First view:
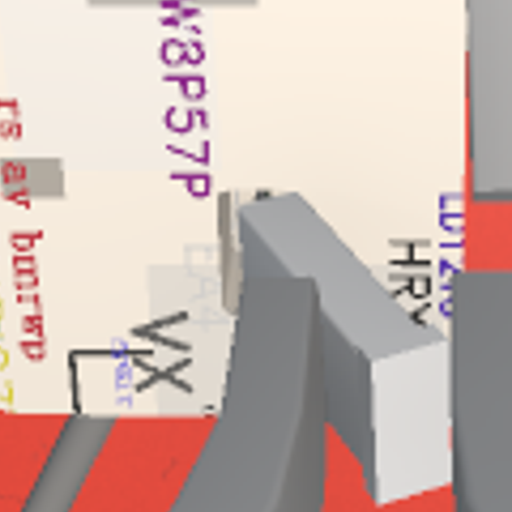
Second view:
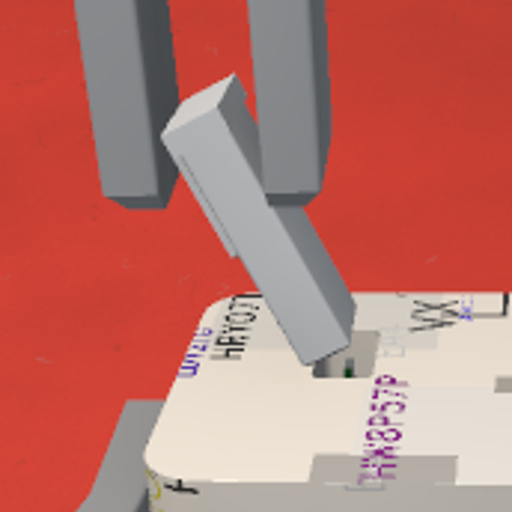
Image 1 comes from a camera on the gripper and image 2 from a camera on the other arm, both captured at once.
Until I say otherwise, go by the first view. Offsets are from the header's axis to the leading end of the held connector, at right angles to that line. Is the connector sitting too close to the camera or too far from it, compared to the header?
Too close
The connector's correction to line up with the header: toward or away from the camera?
Away
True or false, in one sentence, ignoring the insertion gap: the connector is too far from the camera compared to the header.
False, it is not too far from the camera.
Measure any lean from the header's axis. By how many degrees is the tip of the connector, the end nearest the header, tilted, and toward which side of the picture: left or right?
26° to the left
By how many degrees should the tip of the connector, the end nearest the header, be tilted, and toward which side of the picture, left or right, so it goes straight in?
26° to the right
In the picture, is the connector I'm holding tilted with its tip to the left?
Yes
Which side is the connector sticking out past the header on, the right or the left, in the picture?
right
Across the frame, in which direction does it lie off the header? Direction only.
right
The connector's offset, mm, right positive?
0.9 mm
